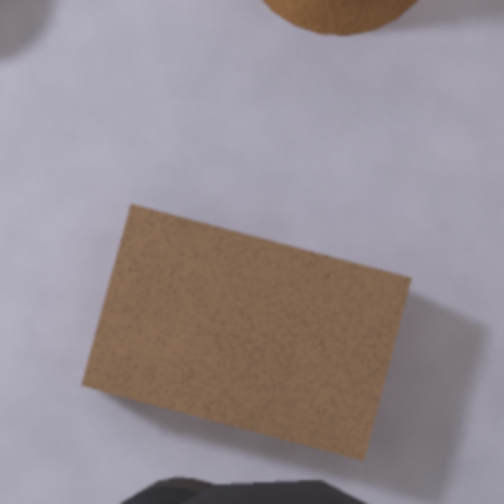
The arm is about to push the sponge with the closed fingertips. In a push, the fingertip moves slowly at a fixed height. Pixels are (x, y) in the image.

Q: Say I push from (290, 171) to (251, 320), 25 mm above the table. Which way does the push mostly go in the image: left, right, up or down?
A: down

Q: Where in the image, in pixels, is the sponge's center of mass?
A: (247, 334)

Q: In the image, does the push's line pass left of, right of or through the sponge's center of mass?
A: Through it

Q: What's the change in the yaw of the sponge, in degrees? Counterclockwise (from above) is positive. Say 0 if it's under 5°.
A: 0
